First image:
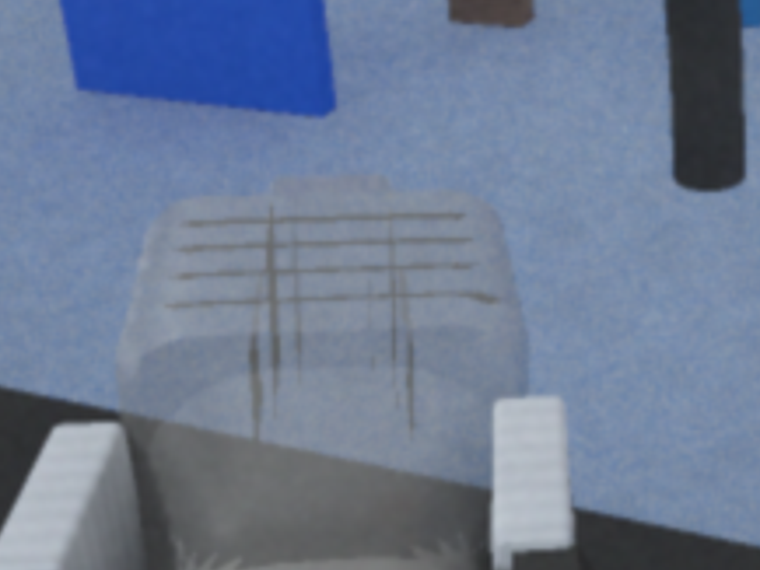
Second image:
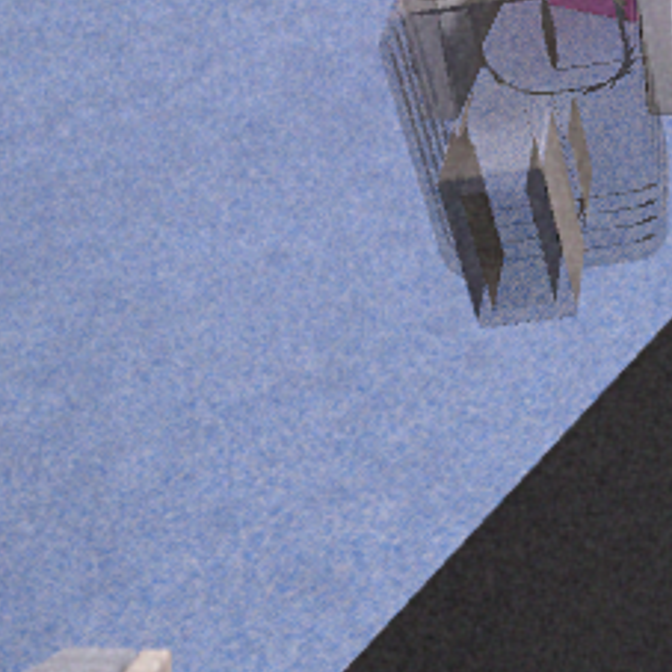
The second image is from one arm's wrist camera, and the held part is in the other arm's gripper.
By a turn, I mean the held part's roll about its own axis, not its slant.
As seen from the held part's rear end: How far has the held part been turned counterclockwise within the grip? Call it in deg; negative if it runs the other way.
-5
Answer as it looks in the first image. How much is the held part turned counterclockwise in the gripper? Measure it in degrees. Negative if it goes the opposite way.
-5
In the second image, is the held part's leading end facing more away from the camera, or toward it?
toward
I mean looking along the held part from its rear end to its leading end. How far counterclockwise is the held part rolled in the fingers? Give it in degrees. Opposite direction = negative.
-5
